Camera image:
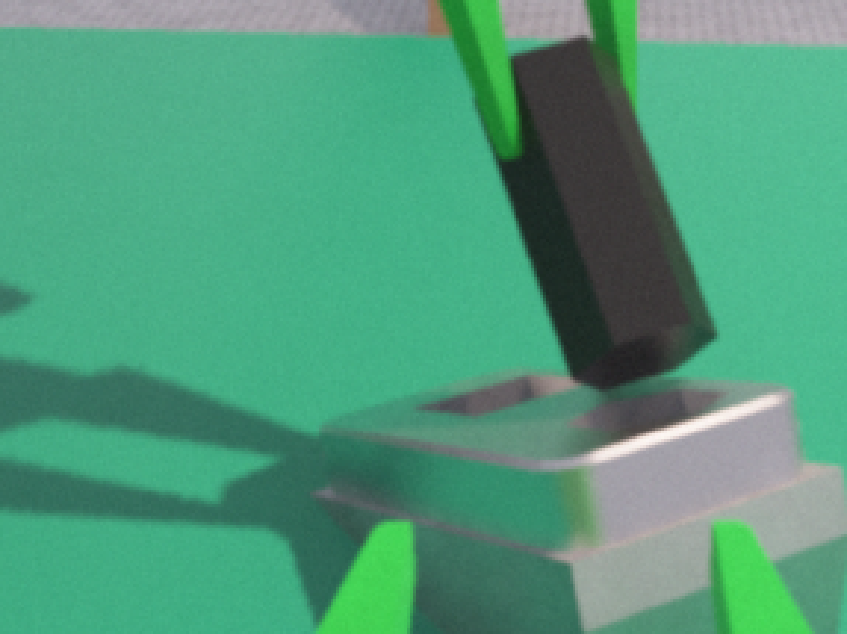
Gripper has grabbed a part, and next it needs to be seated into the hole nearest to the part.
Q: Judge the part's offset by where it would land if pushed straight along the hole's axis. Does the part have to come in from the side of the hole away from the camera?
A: Yes
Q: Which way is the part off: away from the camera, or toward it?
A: away
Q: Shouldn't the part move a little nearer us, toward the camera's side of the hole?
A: Yes
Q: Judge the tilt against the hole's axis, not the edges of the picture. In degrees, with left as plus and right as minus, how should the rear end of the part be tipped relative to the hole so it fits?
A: -9.0°
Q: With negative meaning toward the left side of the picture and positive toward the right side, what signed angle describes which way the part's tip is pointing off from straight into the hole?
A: +9.0°
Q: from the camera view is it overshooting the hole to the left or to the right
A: to the right
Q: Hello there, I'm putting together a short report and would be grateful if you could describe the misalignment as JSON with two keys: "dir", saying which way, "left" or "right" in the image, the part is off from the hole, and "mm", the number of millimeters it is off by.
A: {"dir": "right", "mm": 2}
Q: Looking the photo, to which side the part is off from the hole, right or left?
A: Right
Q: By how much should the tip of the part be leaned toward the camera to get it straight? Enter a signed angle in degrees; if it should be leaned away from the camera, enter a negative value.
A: -26.4°
